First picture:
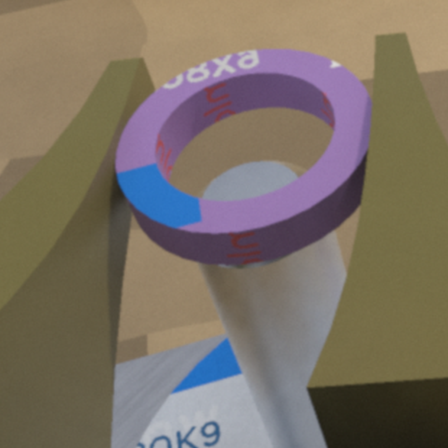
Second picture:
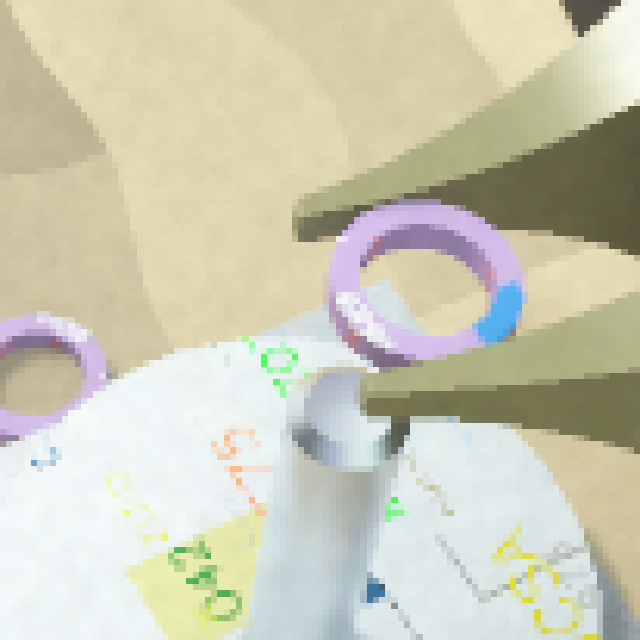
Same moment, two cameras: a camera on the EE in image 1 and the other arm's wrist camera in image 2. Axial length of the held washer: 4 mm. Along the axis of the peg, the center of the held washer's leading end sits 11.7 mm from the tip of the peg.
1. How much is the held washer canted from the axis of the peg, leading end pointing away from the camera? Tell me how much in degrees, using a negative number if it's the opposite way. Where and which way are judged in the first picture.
1
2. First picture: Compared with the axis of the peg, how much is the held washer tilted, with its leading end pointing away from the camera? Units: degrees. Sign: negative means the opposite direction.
1
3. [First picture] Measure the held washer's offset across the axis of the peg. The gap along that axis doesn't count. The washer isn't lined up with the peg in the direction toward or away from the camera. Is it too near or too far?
Too near
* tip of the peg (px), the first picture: x=251, y=198
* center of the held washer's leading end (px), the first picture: x=256, y=167
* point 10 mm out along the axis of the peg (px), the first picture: x=225, y=122
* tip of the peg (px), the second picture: x=350, y=406
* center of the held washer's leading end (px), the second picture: x=421, y=301
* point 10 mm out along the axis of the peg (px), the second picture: x=361, y=355
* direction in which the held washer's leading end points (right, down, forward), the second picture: [-0.11, 0.53, 0.84]
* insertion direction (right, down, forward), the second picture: [-0.10, 0.53, 0.84]
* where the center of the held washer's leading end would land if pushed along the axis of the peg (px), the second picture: x=405, y=363
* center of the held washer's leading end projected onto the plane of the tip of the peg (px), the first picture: x=285, y=258
